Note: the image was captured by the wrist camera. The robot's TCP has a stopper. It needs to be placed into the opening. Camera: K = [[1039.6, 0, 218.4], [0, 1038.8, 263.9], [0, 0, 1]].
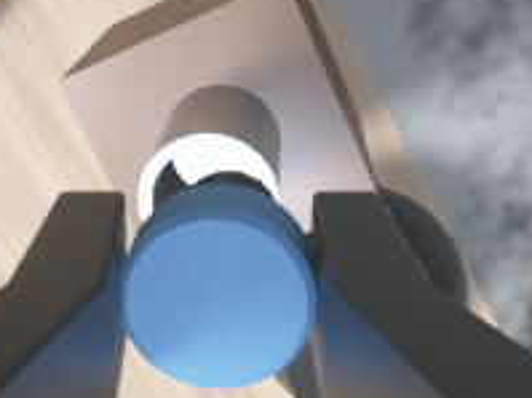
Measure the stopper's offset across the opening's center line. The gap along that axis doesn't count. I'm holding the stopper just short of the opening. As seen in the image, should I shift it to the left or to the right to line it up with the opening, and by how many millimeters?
To the left, 3.3 mm

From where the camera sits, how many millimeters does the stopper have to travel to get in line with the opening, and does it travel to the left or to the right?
3.3 mm, to the left
